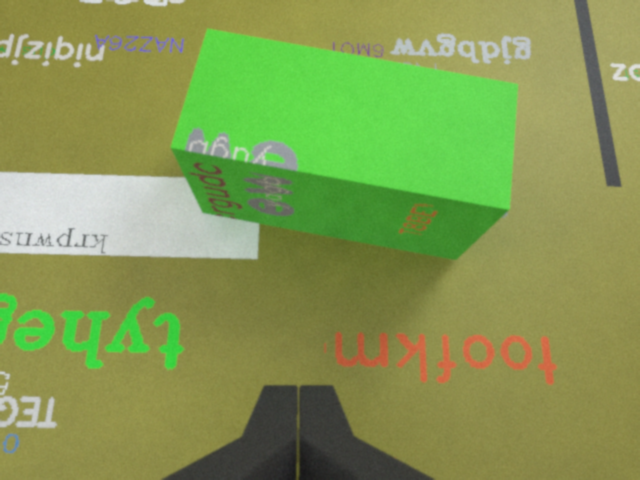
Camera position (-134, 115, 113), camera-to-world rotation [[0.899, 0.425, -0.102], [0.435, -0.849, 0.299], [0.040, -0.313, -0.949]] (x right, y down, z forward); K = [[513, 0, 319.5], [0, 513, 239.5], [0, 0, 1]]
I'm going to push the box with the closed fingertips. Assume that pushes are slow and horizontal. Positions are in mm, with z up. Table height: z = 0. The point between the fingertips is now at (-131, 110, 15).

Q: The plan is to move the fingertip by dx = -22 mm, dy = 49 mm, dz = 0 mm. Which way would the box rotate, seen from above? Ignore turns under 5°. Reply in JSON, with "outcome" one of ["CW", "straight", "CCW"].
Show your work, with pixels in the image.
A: The push goes from (297, 446) to (310, 172).
In the image, it goes mostly up.
The center of mass is at (343, 155).
The push's line passes left of the center of mass.
Pushing up, left of the center of mass, turns it clockwise.
Answer: {"outcome": "CW"}
